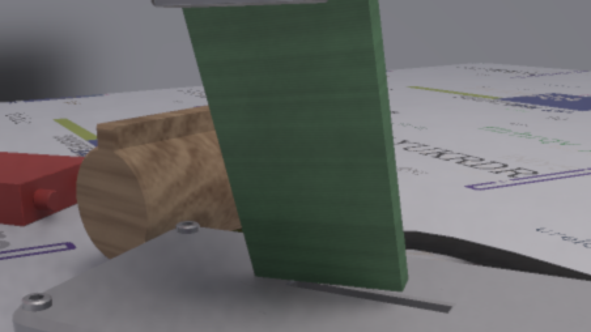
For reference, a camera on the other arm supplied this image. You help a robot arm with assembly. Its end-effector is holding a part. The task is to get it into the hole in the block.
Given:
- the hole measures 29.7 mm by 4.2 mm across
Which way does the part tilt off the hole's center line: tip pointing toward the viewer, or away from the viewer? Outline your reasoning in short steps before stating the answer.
If it were straight, the part would be seen about 70° from end-on
It's seen about 53° from end-on
Its rear end leans 70 - 53 = 17° toward the viewer, so its tip points away from the viewer
Answer: away
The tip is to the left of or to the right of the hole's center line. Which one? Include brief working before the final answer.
Tip at (328, 278), hole at (366, 293)
Gap along the axis ≈ 2.1 mm
Pushed straight in, it lands at (327, 289)
Its miss has a component of 39.5 px to the left
Scale that way ≈ 5.51 px/mm
Offset = 39.5 / 5.51 = 7.2 mm
Answer: left
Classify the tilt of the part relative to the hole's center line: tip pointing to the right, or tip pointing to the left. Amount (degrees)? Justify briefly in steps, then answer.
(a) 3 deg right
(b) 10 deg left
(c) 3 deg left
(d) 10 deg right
Tip at (328, 278)
30 mm back along its center line: (299, 134)
If it were straight, that would be at (336, 114)
The difference has a component of 33.0 px to the left
At about 6.11 px/mm, that's 33.0 / 6.11 = 5.4 mm
Its rear end leans asin(5.4 / 30) = 10° that way, so its tip points to the right
Answer: d
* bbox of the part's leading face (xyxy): [255, 266, 408, 293]
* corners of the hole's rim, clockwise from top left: (287, 284), (296, 277), (453, 304), (446, 312)
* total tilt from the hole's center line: 21 deg
